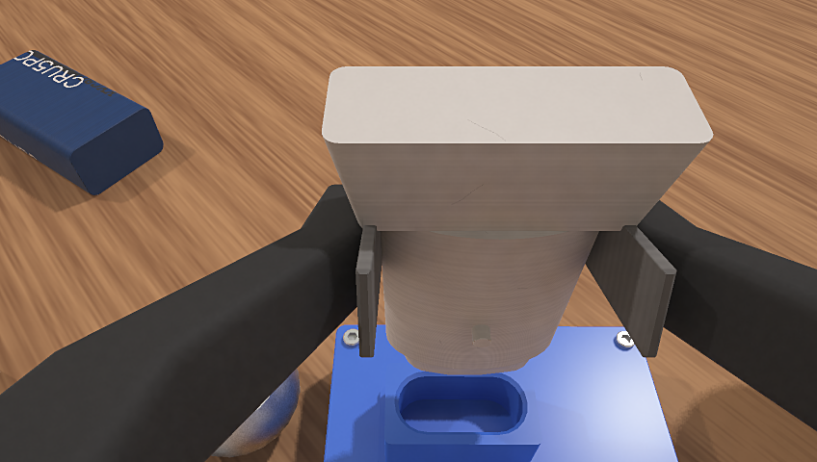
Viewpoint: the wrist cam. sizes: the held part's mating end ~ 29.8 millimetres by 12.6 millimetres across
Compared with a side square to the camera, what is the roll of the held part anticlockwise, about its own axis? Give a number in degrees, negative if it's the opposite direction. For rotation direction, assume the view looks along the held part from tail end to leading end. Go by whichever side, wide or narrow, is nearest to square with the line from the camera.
+13
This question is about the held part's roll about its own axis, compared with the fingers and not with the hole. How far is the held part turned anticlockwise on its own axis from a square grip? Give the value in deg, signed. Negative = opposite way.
0
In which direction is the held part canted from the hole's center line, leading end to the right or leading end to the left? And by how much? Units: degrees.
0 degrees
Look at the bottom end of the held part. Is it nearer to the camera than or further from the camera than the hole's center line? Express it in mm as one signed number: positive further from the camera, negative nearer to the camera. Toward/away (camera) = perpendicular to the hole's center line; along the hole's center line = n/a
+4.2
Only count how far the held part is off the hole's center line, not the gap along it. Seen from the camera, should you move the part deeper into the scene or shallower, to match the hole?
Shallower
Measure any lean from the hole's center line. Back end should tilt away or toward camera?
away
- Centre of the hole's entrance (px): (461, 401)
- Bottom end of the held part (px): (463, 364)
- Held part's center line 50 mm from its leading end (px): (486, 238)
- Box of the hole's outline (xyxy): [399, 374, 523, 430]
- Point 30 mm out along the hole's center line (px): (473, 343)
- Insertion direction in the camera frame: [-0.02, 0.65, 0.76]
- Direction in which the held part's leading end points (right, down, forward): [0.00, 0.63, 0.78]
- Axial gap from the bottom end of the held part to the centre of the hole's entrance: 12.1 mm
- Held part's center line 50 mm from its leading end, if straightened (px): (490, 231)
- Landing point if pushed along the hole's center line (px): (459, 385)
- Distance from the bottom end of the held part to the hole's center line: 4.4 mm
